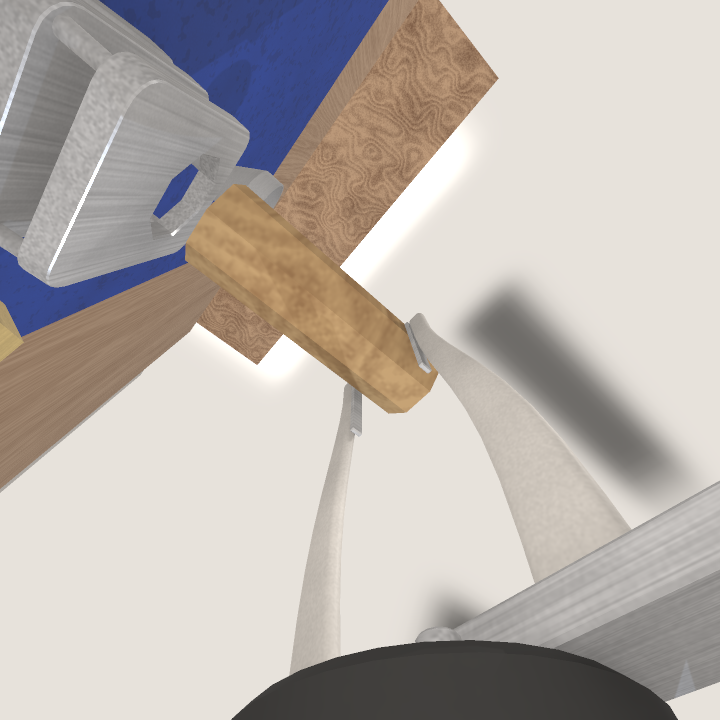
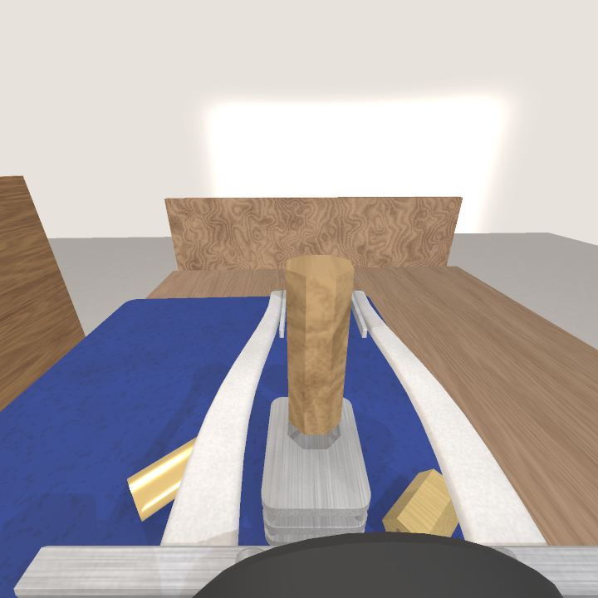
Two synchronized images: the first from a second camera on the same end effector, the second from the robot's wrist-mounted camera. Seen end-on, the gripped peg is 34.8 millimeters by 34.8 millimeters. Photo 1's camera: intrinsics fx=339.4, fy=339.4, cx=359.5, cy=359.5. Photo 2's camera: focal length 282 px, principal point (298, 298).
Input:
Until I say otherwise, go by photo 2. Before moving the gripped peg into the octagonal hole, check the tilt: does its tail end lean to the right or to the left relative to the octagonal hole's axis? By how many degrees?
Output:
0 deg
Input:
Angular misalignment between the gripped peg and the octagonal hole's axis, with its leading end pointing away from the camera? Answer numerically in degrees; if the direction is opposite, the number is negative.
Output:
0
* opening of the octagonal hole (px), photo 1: (186, 198)
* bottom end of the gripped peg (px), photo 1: (215, 222)
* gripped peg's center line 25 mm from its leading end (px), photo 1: (268, 265)
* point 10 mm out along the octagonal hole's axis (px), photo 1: (209, 217)
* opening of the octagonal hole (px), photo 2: (313, 425)
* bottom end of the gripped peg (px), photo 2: (314, 413)
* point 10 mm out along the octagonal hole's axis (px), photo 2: (314, 415)
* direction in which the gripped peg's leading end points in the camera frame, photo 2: [0.00, 0.90, 0.43]
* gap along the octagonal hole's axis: 13 mm
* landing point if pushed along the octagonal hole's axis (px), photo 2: (313, 425)
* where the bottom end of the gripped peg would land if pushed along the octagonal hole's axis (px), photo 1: (186, 198)
